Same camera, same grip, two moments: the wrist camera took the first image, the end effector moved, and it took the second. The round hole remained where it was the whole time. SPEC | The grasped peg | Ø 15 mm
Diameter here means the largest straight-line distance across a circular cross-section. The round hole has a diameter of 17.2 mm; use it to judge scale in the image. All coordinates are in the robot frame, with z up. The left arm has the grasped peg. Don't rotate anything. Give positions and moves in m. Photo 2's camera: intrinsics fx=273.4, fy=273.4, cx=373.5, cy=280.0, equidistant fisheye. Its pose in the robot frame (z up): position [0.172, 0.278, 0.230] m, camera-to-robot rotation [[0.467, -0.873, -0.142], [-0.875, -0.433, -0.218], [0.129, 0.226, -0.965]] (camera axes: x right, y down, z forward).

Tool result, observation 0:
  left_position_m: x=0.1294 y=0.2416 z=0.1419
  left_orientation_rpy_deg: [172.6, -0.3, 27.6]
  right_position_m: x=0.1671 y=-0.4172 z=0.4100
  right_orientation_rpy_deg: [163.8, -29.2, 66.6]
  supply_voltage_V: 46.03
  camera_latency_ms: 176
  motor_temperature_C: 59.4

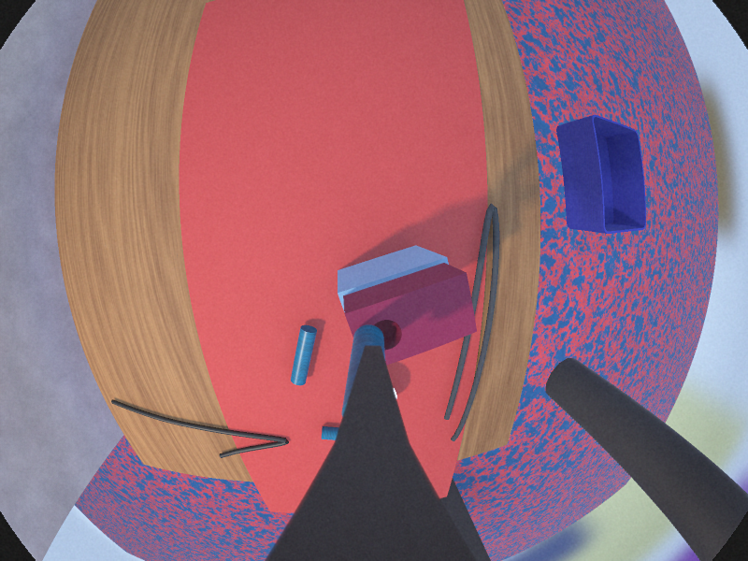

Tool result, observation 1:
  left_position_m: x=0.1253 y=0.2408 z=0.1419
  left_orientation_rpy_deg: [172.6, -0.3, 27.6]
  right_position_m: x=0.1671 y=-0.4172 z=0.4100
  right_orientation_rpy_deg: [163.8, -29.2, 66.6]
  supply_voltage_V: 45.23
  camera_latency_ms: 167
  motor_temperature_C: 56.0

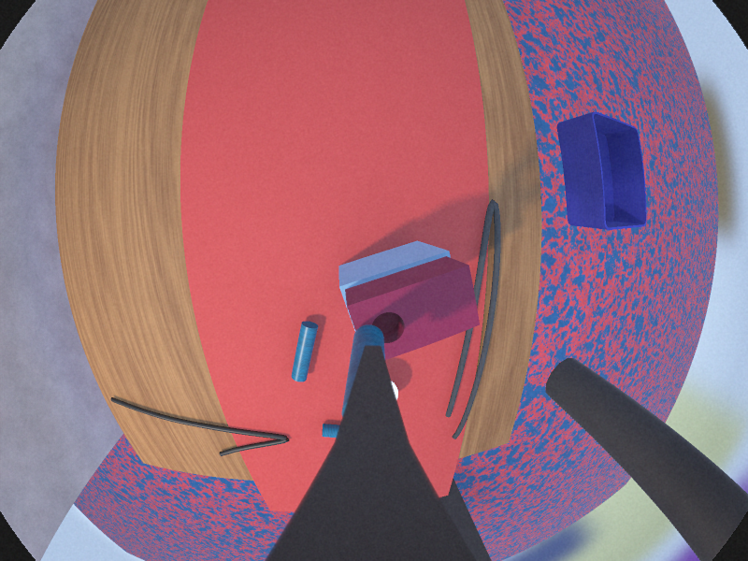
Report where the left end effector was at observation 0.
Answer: x=0.1294 y=0.2416 z=0.1419
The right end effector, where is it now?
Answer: x=0.1671 y=-0.4172 z=0.4100
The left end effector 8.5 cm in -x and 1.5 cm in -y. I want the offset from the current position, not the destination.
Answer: x=-0.0850 y=-0.0150 z=0.0000
